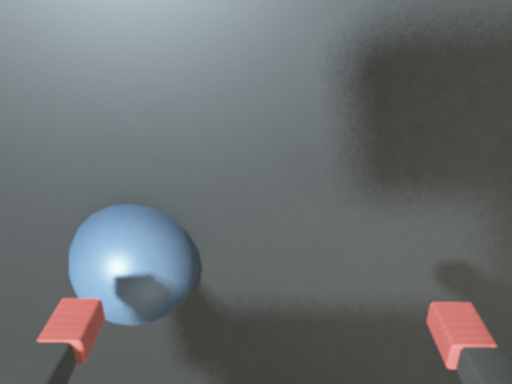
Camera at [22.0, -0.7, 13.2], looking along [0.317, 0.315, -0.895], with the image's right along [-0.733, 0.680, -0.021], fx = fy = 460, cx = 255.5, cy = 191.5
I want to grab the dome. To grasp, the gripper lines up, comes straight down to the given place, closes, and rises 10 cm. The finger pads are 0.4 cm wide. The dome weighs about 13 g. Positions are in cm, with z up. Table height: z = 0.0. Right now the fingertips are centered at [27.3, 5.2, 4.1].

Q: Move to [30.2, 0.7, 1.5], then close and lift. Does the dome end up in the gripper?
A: No.

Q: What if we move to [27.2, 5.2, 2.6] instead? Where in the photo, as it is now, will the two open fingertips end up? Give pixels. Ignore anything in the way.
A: [123, 270] and [412, 273]

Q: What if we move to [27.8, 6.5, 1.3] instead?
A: [155, 282] and [410, 284]

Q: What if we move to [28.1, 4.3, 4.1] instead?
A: [59, 305] and [382, 308]

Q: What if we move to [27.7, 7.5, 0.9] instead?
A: [183, 291] and [428, 293]
